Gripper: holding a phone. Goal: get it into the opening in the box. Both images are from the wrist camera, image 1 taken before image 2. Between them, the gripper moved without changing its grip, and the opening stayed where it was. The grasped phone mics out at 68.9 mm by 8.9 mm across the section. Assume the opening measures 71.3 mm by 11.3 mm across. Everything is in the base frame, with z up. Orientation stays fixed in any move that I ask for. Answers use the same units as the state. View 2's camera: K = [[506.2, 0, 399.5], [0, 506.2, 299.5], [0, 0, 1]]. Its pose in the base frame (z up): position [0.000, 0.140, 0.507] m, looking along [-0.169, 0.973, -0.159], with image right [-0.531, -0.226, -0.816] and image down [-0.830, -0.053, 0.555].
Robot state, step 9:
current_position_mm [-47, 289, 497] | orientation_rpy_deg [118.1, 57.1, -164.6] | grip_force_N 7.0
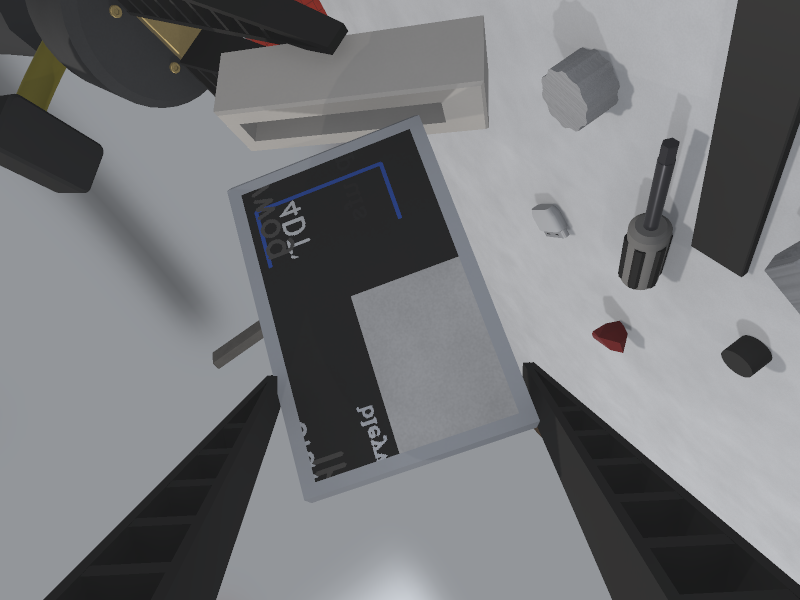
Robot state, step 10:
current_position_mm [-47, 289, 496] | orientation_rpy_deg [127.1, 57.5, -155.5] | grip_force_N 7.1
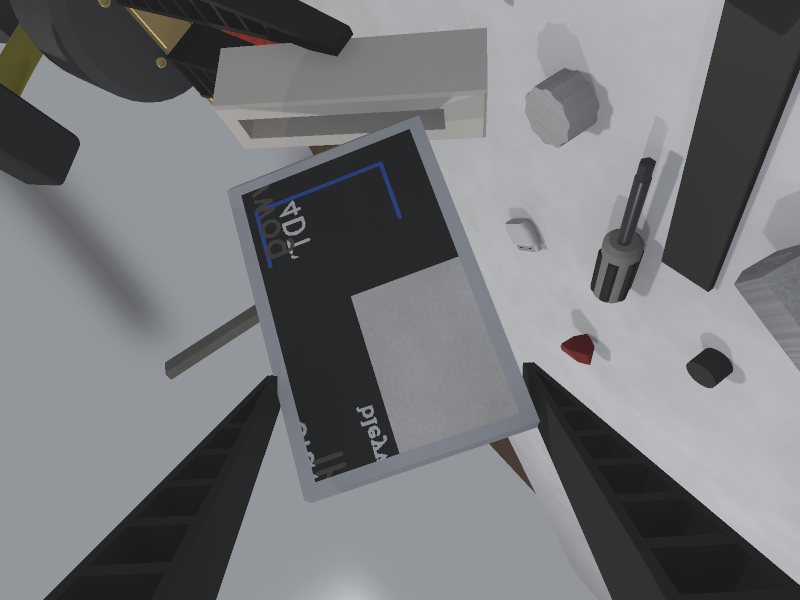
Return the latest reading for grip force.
7.1 N
